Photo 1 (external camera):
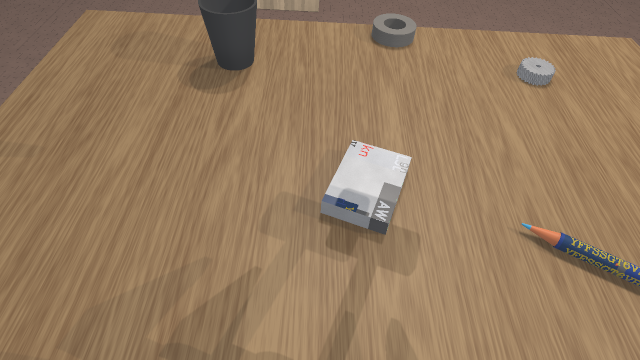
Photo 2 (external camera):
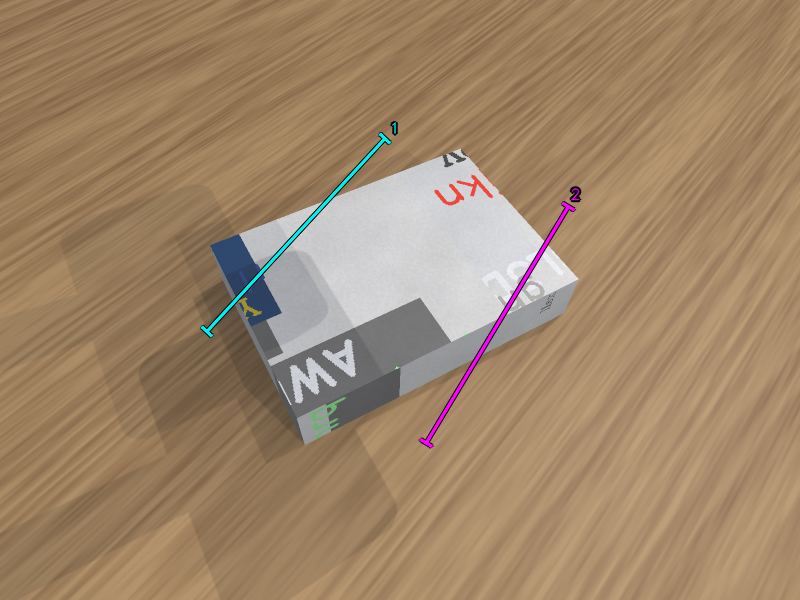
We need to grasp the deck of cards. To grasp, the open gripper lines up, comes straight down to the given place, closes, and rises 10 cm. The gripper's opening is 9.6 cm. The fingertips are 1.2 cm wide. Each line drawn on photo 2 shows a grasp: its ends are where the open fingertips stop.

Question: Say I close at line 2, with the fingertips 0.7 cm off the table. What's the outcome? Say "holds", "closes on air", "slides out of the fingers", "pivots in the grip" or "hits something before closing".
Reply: slides out of the fingers
